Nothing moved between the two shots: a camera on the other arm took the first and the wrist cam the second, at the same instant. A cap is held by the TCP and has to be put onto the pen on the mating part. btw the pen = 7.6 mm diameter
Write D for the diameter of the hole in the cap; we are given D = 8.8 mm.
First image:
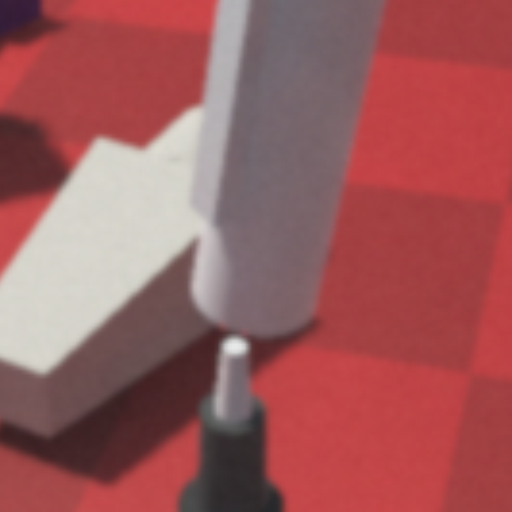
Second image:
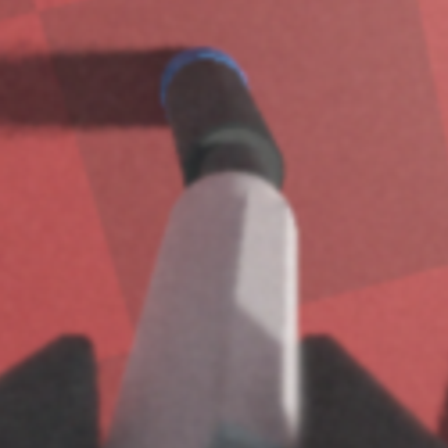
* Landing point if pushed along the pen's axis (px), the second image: (223, 207)
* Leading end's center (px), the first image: (254, 297)
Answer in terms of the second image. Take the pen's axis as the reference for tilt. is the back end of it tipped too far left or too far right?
left
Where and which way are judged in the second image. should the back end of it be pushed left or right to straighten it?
right
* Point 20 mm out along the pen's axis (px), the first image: (239, 171)
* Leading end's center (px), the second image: (231, 233)
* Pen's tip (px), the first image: (235, 346)
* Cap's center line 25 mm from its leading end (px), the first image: (299, 63)
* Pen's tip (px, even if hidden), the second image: (254, 229)
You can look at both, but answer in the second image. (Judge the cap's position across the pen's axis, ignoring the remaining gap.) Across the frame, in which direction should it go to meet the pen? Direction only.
right
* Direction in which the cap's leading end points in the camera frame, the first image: [-0.11, 0.71, 0.69]
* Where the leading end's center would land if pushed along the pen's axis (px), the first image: (251, 368)
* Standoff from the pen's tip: 8.5 mm
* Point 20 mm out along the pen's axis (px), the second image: (280, 299)
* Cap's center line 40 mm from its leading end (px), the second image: (205, 423)
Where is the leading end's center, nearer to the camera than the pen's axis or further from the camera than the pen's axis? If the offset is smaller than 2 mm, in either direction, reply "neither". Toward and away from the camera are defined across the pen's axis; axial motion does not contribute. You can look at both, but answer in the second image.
Nearer
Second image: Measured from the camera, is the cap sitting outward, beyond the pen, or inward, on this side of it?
Inward
